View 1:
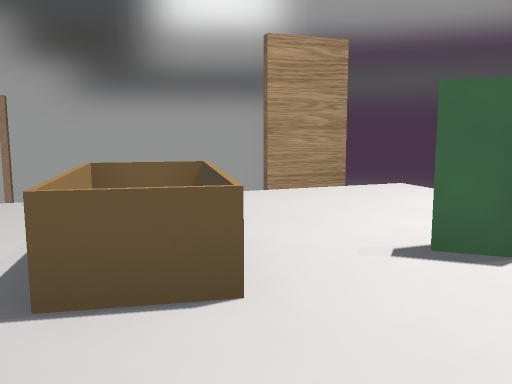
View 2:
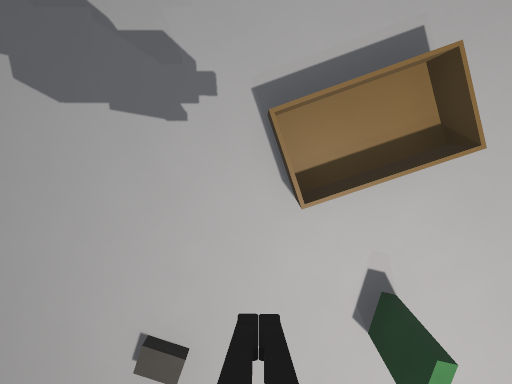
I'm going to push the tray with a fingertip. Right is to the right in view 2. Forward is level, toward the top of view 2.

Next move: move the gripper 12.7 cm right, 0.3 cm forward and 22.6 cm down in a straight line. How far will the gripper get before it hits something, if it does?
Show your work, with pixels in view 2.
Path of the gripper's tip: (258, 319) to (370, 203)
Height above the table: 21.7 cm to -0.9 cm
After 24.9 cm, a finger hits the table at (367, 207).
Answer: About 24.9 cm
